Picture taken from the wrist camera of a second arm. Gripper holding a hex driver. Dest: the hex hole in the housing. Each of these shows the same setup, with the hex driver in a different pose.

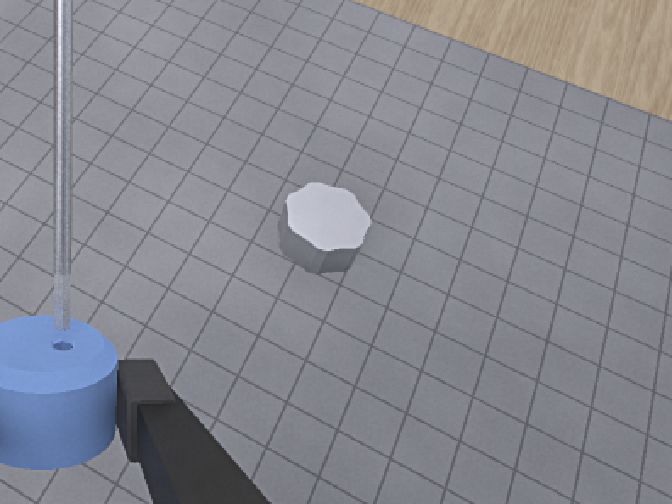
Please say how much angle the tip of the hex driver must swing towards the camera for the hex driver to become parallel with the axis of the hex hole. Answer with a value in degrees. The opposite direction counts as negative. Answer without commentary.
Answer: -2
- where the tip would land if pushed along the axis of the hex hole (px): (62, 338)

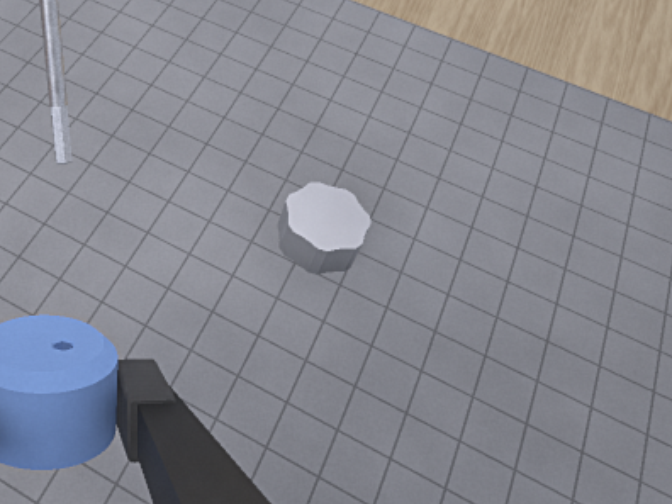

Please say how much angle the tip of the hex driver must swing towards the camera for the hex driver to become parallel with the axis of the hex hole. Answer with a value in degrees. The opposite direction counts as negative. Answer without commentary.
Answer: -1
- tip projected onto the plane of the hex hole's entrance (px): (62, 322)

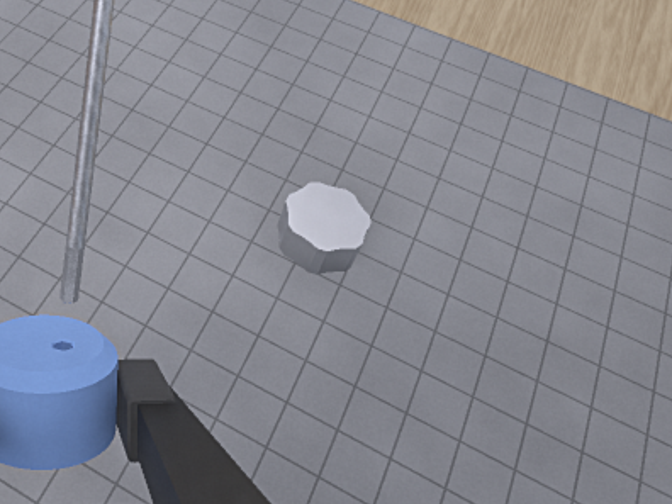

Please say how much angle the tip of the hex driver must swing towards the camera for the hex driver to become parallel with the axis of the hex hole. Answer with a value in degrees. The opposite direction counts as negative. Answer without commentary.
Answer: 3
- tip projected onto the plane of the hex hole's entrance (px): (68, 349)

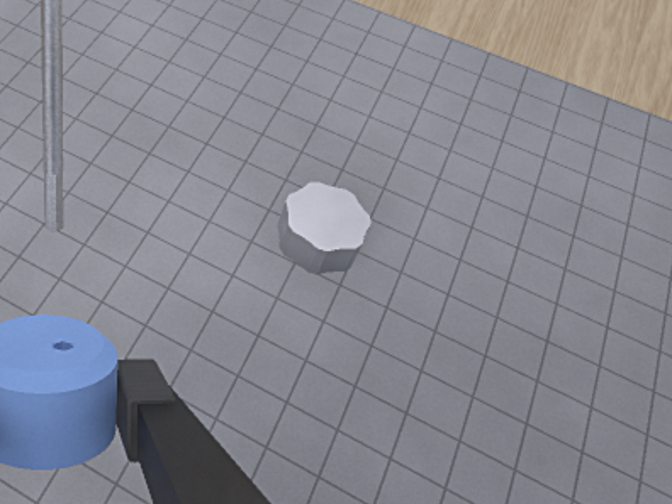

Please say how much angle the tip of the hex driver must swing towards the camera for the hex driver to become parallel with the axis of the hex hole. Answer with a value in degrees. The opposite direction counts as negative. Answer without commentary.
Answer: 8
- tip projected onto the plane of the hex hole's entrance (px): (53, 355)

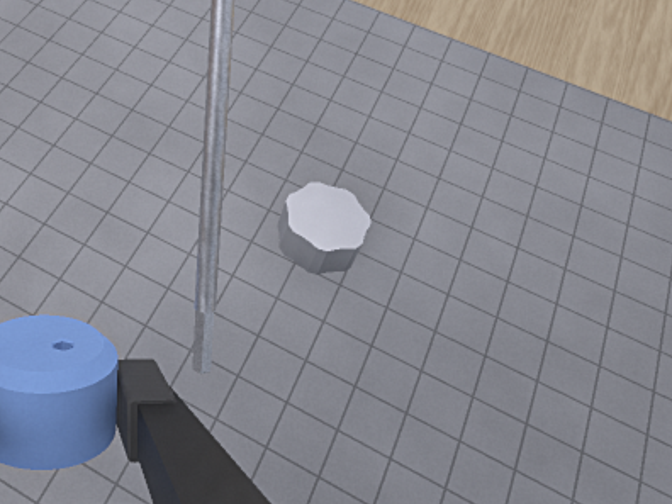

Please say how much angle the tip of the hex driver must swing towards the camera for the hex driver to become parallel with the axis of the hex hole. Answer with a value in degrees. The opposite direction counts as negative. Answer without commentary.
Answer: 2
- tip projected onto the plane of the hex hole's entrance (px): (200, 400)

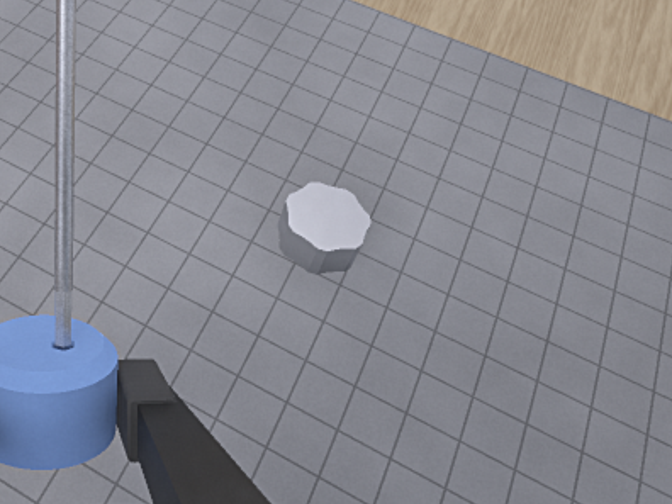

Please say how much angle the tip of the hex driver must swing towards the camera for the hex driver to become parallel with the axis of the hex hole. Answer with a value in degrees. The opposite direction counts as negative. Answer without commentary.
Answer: 0
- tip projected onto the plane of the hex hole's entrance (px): (63, 344)

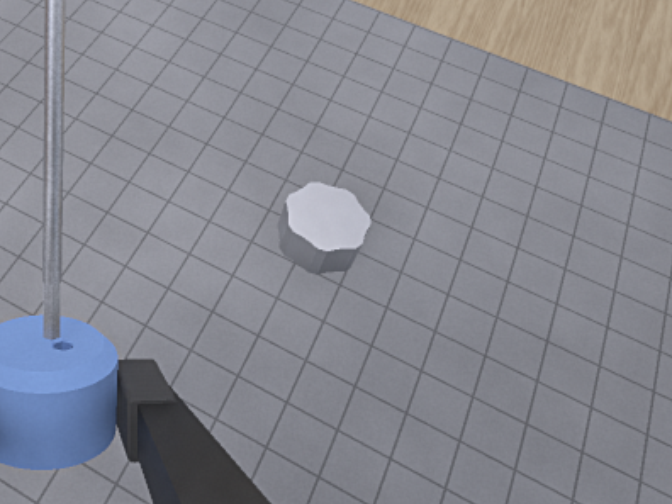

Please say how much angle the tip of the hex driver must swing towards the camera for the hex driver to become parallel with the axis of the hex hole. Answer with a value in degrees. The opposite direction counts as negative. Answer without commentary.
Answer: 2
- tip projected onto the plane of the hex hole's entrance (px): (51, 353)

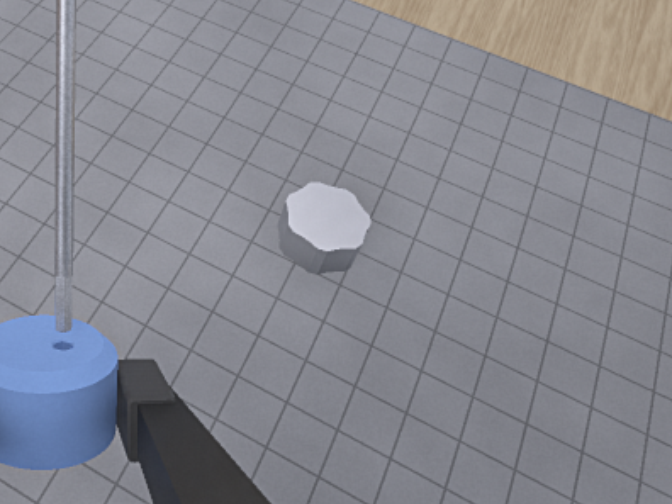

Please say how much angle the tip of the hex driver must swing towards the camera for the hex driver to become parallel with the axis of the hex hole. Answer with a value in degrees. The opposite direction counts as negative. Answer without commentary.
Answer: 0
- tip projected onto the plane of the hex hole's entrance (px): (63, 344)
